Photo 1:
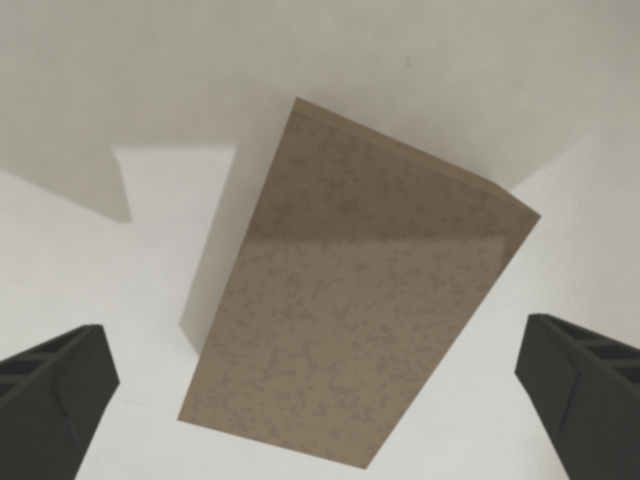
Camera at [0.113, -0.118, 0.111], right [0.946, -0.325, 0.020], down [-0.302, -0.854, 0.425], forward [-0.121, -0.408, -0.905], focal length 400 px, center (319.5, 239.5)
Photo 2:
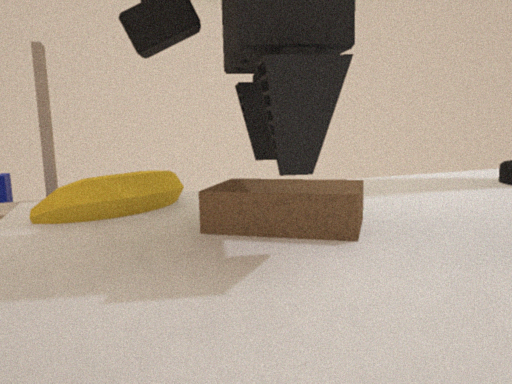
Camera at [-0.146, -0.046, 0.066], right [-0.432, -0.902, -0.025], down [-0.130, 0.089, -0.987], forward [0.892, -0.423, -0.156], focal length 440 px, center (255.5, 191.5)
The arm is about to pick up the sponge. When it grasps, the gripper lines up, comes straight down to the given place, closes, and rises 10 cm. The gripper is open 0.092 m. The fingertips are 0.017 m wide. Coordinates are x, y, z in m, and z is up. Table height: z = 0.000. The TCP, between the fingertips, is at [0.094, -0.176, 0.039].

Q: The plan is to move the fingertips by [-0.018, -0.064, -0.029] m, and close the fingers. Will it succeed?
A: No.

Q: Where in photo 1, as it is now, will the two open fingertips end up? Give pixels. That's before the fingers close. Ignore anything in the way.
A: [200, 442] and [455, 435]

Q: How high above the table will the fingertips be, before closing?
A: 0.011 m
